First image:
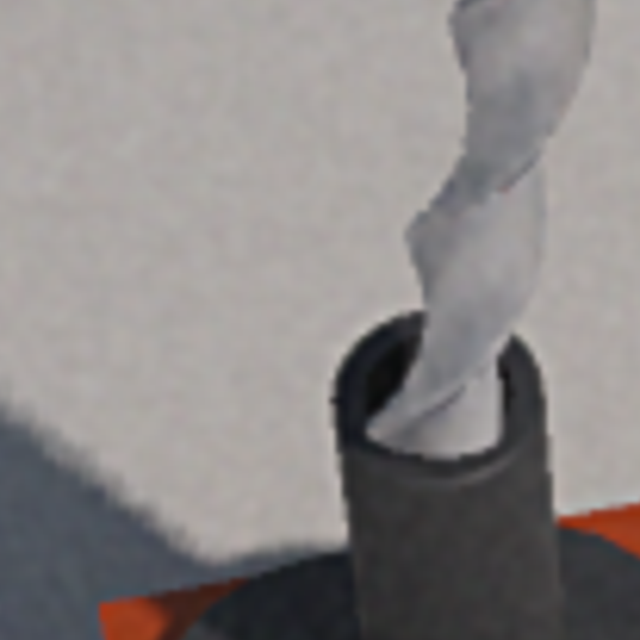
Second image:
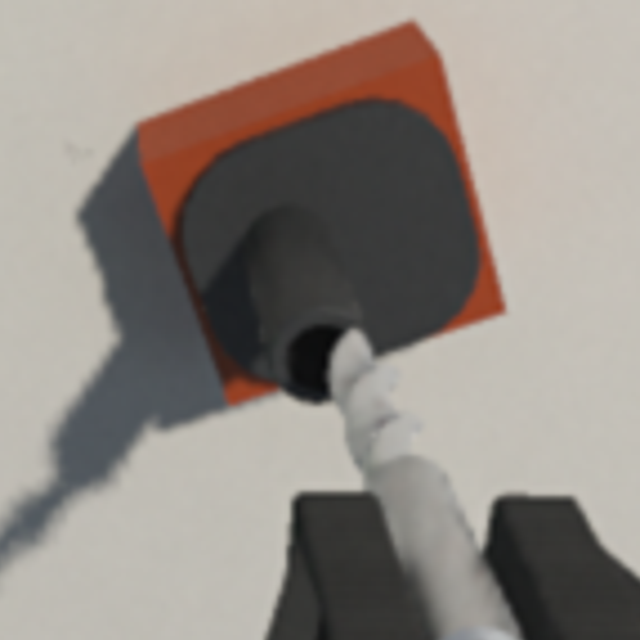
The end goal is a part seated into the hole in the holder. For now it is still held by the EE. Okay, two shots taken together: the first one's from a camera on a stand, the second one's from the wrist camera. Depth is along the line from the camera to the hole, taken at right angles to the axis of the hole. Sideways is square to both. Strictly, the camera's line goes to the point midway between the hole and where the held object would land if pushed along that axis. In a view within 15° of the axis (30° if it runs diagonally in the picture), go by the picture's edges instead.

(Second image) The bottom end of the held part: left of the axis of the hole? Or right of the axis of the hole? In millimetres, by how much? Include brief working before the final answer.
Leading end at (357, 361), hole at (321, 358)
Gap along the axis ≈ 2.2 mm
Pushed straight in, it lands at (354, 353)
Its miss has a component of 33.5 px right
Scale that way ≈ 8.86 px/mm
Offset = 33.5 / 8.86 = 3.8 mm
=> Right, 3.8 mm

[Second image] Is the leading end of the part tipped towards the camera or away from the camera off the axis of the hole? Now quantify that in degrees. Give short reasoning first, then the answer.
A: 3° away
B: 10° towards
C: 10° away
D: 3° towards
Leading end at (357, 361)
50 mm back along its center line: (411, 505)
If it were straight, that would be at (442, 595)
The difference has a component of 90.4 px towards the camera
At about 9.94 px/mm, that's 90.4 / 9.94 = 9.1 mm
Its tail end leans asin(9.1 / 50) = 10° that way, so its leading end points away from the camera
=> C

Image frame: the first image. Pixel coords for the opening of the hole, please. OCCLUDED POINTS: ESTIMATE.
(437, 393)

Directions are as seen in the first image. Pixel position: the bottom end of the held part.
(434, 431)

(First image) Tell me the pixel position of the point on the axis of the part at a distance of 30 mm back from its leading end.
(503, 107)

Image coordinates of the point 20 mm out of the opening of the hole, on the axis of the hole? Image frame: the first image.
(415, 193)

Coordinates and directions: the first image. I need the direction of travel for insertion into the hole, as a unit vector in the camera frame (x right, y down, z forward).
[0.00, 0.48, 0.88]

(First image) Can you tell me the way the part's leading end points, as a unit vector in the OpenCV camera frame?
[-0.18, 0.51, 0.84]

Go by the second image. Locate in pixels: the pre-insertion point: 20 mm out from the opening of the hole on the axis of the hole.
(345, 436)

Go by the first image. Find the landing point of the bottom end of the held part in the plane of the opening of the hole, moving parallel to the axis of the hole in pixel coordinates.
(436, 452)

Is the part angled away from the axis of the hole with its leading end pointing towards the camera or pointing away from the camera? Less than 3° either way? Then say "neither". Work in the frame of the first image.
neither

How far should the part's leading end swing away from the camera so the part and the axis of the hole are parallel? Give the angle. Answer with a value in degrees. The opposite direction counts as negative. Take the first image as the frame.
+1
